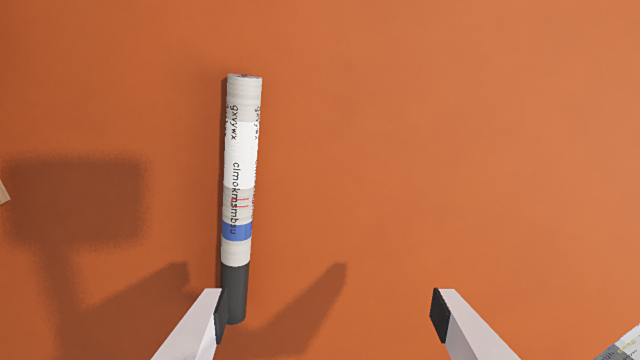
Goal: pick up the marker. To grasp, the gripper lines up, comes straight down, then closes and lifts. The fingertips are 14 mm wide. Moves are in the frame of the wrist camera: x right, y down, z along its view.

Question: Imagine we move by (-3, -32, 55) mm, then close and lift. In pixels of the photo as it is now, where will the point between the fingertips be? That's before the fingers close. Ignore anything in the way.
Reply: (322, 208)

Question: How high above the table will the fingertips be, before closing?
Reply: 8 mm

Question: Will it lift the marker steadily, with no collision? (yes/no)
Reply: no
